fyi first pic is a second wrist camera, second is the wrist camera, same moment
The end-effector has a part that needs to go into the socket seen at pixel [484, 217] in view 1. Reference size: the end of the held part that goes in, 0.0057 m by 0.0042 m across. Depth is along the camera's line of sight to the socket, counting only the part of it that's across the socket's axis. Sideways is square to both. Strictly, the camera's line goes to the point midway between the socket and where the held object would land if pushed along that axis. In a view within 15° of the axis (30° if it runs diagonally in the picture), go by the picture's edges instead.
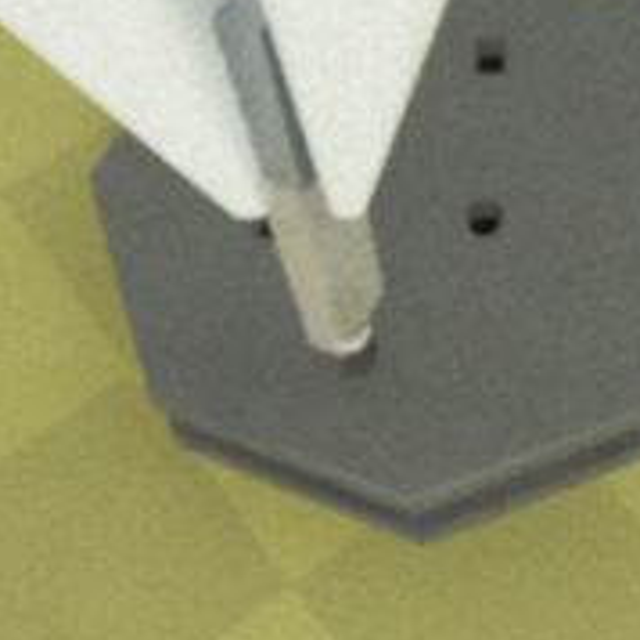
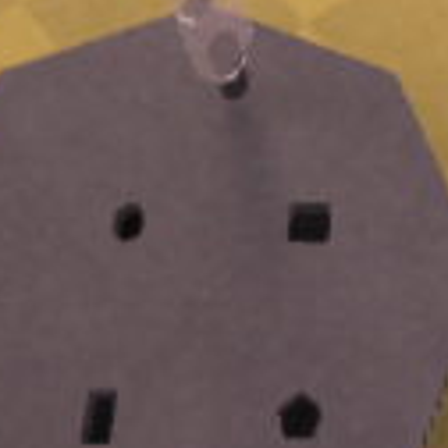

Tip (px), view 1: (359,360)
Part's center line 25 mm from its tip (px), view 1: (331,259)
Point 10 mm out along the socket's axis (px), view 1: (479,177)
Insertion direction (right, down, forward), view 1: [0.01, 0.52, 0.85]
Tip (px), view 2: (235,86)
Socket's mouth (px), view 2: (128,221)
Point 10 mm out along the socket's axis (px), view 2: (114,199)
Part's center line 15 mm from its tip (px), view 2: (222,45)
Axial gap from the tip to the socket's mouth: 2.0 mm
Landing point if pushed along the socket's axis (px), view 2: (236,91)
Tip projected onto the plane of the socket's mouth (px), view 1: (362,367)
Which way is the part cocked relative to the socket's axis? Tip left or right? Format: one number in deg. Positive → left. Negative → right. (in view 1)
0.7
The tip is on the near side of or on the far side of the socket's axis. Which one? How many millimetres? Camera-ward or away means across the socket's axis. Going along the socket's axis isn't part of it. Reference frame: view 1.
19.6 mm to the near side
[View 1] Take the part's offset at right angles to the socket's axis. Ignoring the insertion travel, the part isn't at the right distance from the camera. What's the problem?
It's too close to the camera.
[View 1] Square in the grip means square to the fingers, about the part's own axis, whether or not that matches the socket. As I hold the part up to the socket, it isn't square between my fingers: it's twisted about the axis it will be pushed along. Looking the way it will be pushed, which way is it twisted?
Clockwise
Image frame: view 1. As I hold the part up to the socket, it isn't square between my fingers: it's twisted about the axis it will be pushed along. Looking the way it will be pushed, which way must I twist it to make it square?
Counterclockwise
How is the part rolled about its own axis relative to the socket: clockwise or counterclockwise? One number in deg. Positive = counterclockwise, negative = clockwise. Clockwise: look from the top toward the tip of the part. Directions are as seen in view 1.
-23.8
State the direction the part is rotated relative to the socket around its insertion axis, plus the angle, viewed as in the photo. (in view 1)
clockwise, 23.8°
